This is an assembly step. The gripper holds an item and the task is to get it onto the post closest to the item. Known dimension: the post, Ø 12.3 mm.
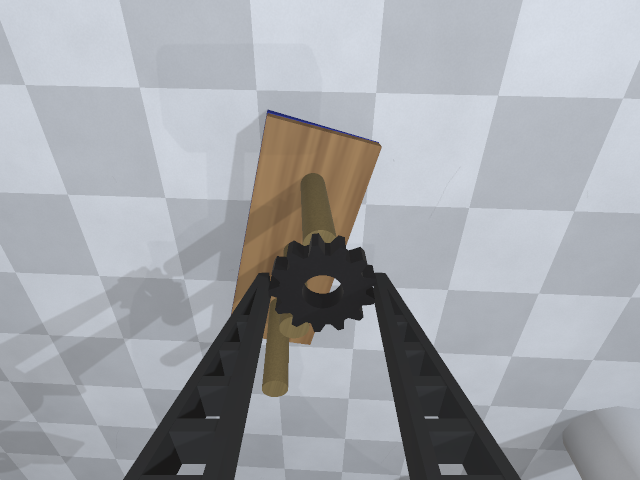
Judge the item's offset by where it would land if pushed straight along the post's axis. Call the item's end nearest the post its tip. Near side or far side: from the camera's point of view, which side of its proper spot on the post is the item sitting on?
Far side
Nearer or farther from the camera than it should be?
farther
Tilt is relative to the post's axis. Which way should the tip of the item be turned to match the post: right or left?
Left
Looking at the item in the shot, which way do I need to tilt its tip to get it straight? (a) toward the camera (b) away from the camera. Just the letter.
a
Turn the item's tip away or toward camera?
toward
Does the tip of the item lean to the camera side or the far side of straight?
It leans to the far side, by 2°.
